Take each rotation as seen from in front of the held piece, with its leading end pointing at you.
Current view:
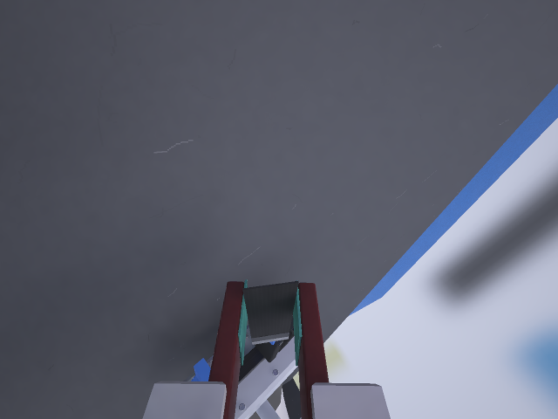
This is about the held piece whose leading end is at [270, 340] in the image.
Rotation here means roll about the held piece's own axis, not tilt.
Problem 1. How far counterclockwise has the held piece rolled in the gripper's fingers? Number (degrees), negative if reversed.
-9
